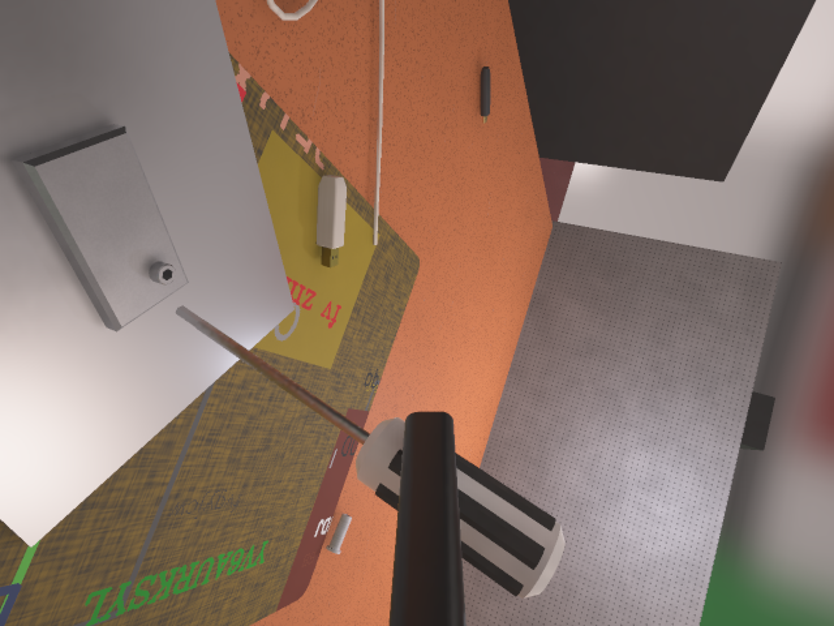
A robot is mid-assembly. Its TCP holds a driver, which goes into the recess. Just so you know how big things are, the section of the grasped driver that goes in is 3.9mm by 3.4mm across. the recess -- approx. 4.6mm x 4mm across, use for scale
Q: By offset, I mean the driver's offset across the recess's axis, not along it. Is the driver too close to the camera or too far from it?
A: Too close
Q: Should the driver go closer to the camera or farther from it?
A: Farther
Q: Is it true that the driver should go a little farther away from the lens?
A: Yes
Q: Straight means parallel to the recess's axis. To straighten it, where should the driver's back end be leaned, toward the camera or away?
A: It should be leaned toward the camera.
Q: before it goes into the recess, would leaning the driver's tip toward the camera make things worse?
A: yes
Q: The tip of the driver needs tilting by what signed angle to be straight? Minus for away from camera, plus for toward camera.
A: -8°
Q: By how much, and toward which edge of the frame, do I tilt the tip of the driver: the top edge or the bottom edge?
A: 13° toward the bottom edge
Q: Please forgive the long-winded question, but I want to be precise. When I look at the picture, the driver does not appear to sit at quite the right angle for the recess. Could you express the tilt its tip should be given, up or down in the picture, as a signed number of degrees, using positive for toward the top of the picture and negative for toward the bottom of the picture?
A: -13°
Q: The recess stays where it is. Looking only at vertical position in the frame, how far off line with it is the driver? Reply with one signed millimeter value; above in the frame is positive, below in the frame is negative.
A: -10 mm
